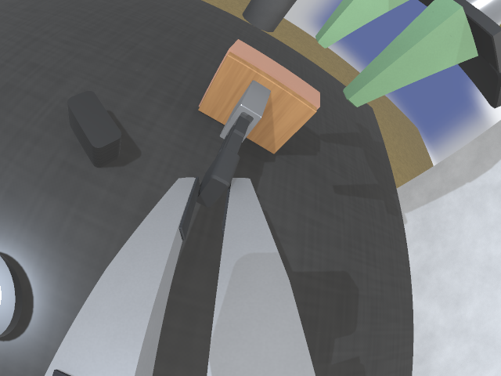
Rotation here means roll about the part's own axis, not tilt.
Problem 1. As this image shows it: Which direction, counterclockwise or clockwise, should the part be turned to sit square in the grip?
Counterclockwise
